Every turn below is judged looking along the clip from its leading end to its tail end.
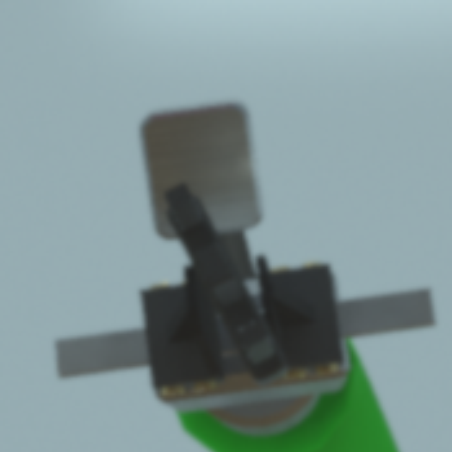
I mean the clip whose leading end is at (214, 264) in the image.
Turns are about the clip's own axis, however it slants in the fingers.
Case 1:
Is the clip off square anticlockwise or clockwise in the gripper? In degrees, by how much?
20.2° anticlockwise
